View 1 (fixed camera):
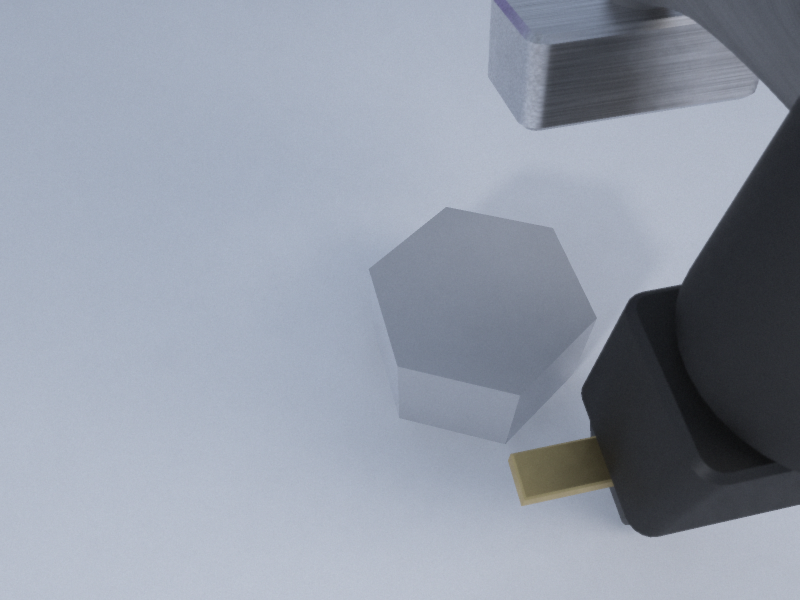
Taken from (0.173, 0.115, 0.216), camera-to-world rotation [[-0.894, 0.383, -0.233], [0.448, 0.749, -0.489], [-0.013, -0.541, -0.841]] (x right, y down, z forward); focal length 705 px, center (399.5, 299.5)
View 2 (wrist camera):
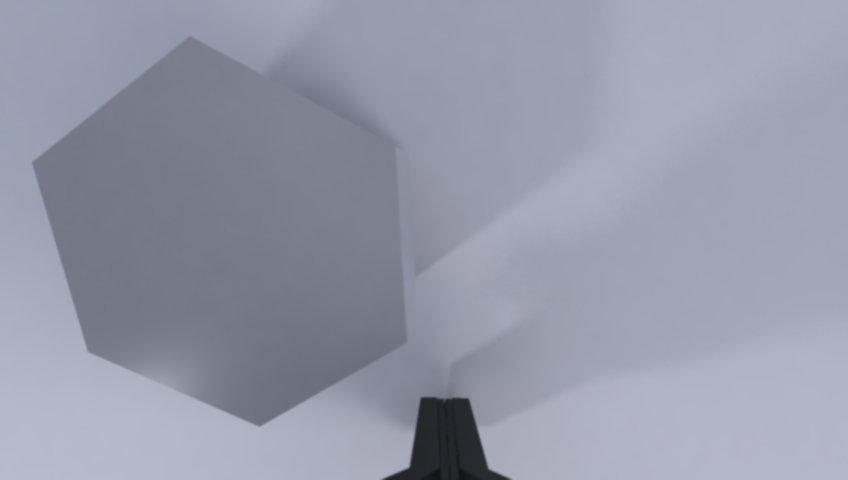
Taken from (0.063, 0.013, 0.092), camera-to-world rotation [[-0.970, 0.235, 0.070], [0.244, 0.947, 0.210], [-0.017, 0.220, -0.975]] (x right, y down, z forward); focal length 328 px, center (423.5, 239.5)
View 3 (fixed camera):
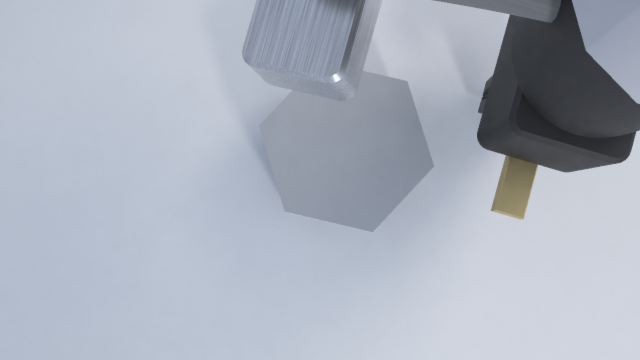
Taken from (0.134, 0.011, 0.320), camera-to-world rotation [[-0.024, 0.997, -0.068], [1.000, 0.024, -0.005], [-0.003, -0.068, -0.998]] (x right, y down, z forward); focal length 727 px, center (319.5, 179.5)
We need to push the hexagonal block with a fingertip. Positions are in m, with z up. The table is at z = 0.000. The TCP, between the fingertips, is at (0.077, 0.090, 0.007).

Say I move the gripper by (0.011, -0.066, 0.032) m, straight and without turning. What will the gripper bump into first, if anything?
The hexagonal block

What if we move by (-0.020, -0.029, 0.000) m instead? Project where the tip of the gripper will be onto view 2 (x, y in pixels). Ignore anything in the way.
(488, 327)

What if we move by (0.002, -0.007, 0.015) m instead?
(432, 451)

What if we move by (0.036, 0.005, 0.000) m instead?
(335, 463)
